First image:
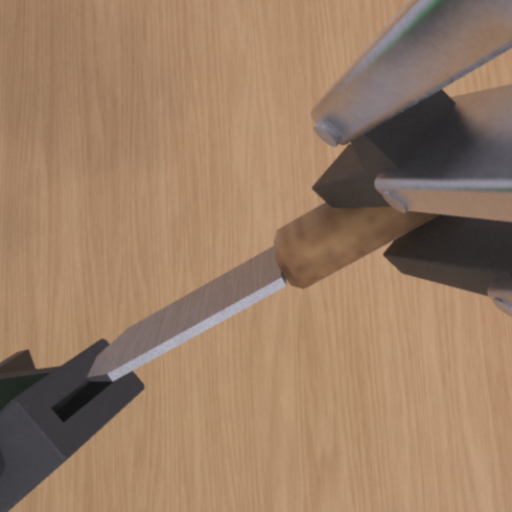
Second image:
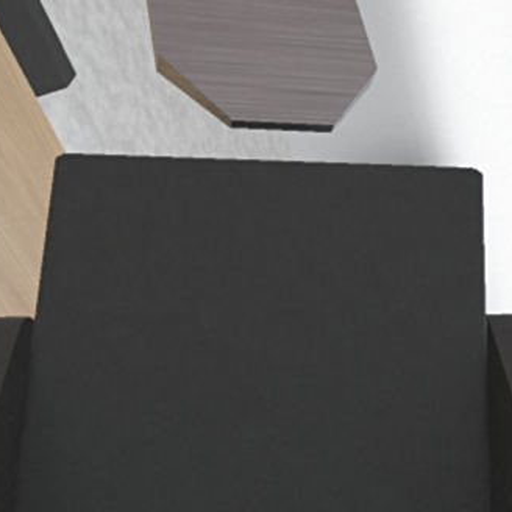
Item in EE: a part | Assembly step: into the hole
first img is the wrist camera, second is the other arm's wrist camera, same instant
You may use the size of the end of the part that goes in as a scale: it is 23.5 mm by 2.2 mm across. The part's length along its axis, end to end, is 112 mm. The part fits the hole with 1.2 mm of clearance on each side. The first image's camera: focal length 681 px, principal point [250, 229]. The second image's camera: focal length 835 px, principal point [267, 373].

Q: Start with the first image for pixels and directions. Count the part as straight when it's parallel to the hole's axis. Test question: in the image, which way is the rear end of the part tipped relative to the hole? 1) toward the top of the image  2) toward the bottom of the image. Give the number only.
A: 2
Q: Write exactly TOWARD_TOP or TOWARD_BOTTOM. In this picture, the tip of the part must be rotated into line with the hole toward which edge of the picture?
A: TOWARD_BOTTOM
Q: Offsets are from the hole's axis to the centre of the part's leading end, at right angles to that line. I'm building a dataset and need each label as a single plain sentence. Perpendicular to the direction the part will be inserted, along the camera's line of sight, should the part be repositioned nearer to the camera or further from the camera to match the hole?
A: It should be repositioned further from the camera.
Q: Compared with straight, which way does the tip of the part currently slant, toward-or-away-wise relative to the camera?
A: Toward the camera
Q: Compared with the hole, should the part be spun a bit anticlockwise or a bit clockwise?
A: clockwise
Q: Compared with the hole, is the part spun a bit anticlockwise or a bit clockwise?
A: anticlockwise
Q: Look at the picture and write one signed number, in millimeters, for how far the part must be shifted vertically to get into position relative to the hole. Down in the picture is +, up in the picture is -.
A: +3.2 mm
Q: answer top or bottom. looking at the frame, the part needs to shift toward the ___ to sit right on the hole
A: bottom
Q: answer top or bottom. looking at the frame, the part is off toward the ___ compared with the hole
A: top
